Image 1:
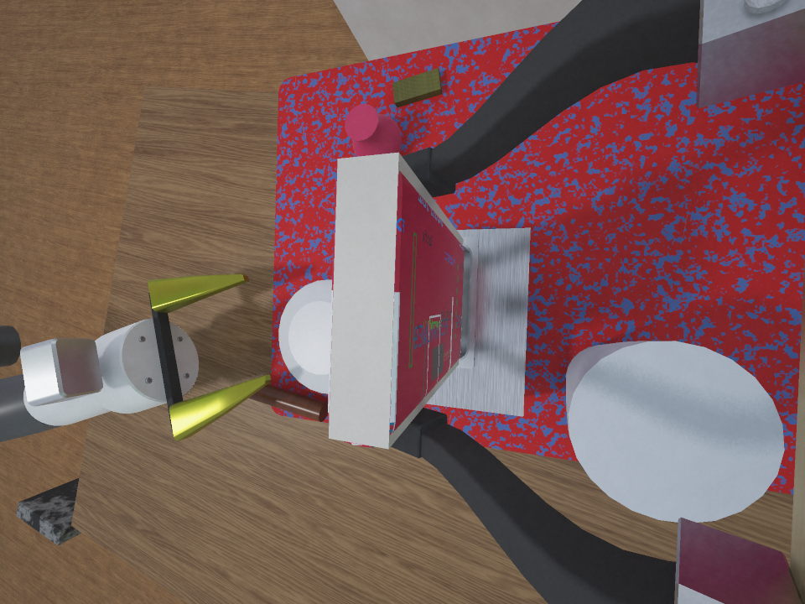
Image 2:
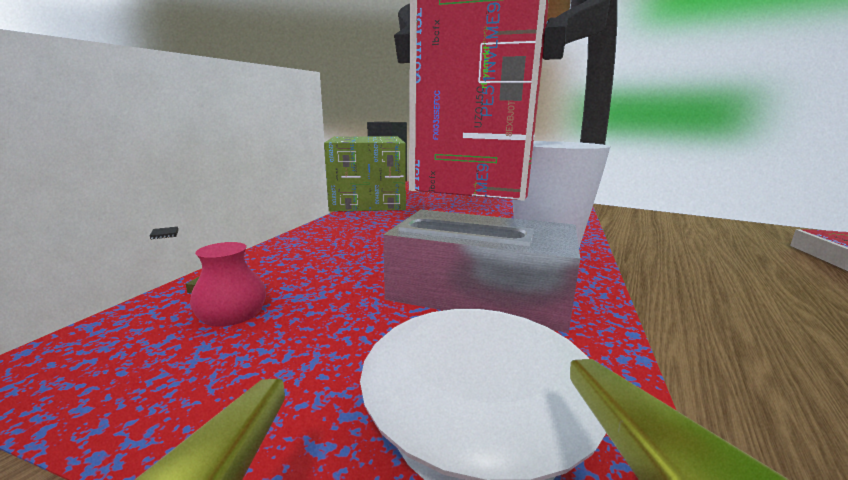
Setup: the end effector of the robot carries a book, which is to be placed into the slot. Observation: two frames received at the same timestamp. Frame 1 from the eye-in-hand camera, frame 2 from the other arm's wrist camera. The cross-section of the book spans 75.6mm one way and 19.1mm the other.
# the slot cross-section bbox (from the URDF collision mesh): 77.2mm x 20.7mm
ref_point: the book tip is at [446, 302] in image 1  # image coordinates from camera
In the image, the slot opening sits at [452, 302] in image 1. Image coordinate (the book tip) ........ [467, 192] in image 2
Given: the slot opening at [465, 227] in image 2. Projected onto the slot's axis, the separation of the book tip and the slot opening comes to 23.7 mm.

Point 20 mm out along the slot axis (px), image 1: [447, 302]
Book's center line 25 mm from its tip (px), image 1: [438, 302]
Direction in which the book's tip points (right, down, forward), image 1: [0.30, 0.00, 0.95]
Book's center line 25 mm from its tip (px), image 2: [470, 153]
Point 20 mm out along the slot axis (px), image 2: [467, 198]
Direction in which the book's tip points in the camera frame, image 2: [-0.02, 0.95, 0.32]
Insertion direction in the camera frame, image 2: [-0.01, 0.95, 0.32]
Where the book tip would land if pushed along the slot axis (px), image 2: [466, 227]
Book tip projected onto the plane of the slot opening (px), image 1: [453, 302]
